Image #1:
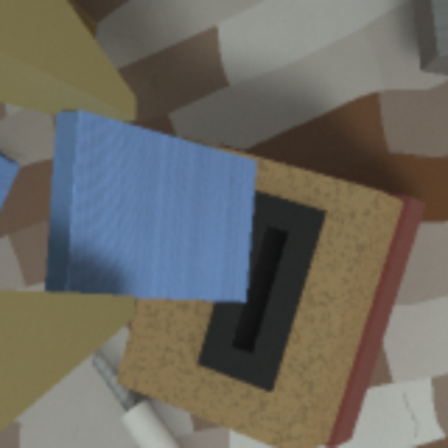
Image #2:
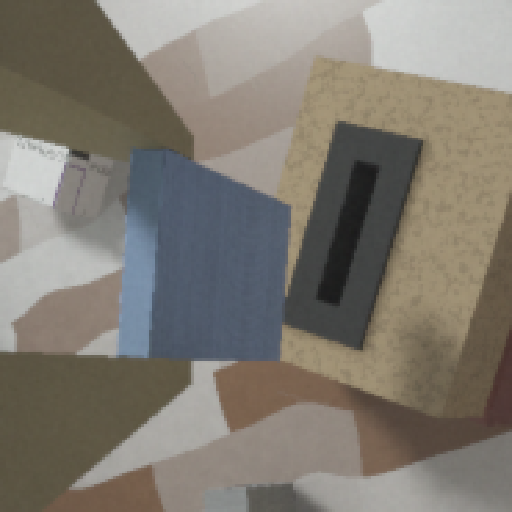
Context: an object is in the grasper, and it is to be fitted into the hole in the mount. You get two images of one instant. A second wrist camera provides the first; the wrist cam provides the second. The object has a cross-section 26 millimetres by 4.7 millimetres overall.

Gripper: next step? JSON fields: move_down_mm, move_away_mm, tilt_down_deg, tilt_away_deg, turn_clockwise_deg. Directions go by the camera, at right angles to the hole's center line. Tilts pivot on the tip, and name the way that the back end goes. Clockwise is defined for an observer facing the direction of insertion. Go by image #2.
{"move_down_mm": -11.5, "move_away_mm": -1.0, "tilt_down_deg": 1, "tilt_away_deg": 11, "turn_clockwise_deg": 13}

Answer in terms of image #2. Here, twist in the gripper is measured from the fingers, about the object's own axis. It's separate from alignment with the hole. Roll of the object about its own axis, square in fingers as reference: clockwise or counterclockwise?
clockwise
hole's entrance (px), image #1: [258, 289]
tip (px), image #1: [241, 231]
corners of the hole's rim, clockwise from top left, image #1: [265, 225], [287, 232], [251, 353], [230, 346]
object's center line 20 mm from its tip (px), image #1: [174, 220]
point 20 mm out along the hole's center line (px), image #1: [219, 289]
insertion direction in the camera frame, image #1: [0.38, -0.01, 0.93]
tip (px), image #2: [273, 283]
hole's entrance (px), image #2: [347, 233]
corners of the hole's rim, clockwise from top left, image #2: [356, 160], [379, 166], [338, 307], [315, 299]
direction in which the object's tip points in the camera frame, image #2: [0.31, -0.01, 0.95]
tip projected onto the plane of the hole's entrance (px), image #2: [327, 293]
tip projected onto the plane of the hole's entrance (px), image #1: [276, 237]

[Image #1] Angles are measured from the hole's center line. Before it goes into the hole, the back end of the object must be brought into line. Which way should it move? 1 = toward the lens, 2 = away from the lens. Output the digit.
1

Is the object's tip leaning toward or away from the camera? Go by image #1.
It's leaning toward the camera.
